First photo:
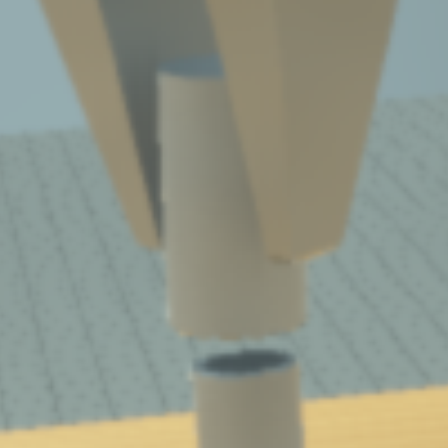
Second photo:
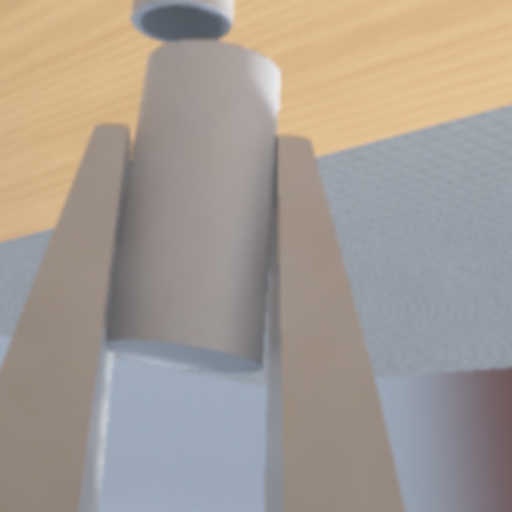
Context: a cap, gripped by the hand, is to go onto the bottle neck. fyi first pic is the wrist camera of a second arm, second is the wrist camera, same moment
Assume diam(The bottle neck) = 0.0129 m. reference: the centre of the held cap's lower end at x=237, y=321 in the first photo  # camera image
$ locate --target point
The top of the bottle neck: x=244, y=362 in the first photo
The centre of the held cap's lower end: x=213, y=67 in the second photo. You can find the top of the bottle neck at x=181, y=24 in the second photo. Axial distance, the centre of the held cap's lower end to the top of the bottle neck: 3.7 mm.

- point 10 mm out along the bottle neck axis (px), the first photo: x=238, y=280
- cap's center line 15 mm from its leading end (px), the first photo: x=233, y=199
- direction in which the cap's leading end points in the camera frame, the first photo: [0.03, 0.96, 0.28]
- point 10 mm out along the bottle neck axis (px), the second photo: x=175, y=103
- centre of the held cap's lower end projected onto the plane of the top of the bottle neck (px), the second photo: x=214, y=40
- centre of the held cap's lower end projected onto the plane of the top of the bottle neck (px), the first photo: x=239, y=351
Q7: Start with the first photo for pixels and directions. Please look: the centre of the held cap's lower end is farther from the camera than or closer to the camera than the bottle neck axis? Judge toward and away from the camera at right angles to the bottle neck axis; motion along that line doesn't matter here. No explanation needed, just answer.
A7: farther
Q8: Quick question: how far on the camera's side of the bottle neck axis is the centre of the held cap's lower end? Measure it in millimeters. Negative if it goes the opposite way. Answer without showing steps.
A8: -6
